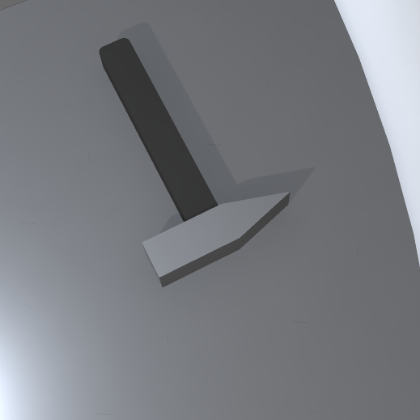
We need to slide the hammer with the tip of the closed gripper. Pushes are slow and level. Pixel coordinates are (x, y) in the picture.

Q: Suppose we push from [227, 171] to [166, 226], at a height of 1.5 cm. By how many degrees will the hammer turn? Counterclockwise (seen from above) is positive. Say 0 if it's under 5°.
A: 41
